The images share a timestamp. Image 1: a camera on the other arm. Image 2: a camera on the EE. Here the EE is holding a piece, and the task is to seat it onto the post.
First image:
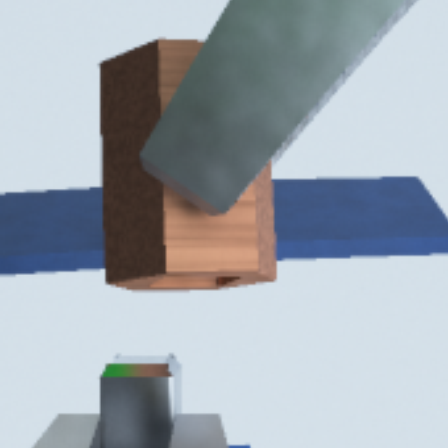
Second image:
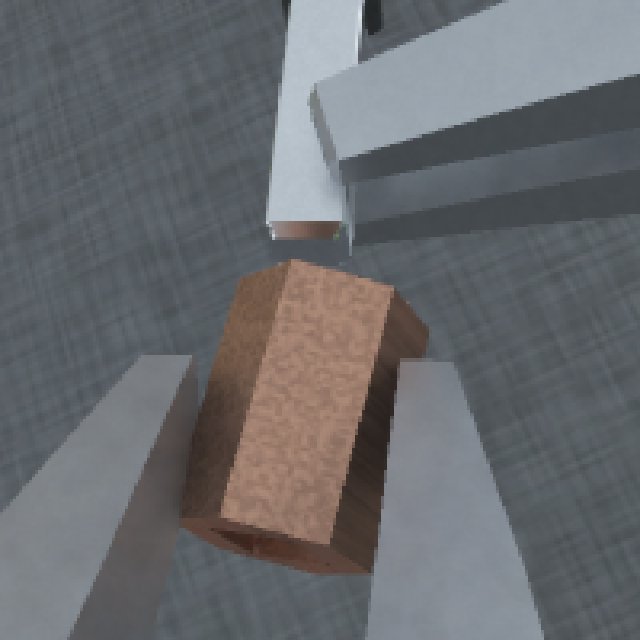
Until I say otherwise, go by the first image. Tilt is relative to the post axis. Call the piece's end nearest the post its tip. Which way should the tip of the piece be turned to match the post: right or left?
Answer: Left

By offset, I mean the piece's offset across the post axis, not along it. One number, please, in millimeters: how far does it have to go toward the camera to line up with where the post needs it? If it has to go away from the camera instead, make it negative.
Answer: -7.0 mm

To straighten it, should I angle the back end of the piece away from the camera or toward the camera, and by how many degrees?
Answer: Toward the camera, 11 degrees

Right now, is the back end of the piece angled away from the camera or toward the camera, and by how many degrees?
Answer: Away from the camera, 11 degrees

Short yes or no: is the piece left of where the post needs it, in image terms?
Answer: No

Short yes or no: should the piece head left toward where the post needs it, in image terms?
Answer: Yes

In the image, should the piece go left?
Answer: Yes
